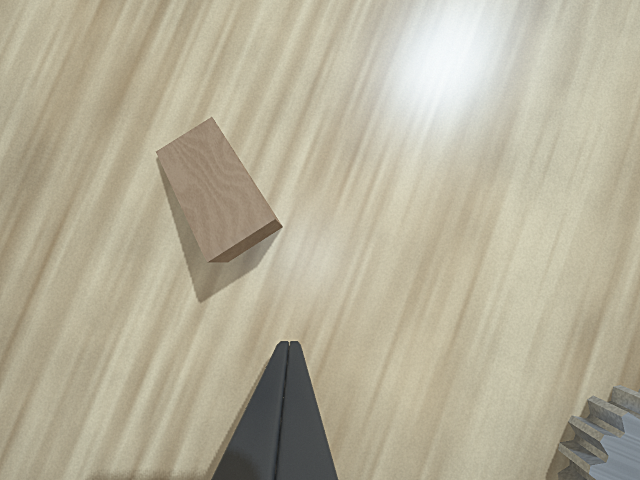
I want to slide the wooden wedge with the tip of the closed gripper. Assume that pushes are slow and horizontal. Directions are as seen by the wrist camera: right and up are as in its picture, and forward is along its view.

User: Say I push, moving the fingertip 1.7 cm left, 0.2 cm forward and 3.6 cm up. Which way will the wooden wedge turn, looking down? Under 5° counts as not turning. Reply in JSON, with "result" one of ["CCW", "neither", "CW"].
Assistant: {"result": "neither"}

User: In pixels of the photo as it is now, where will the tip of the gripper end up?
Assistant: (236, 230)

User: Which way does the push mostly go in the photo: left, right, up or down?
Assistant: up

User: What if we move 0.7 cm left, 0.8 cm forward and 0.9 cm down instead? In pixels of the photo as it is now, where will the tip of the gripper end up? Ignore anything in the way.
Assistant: (271, 365)
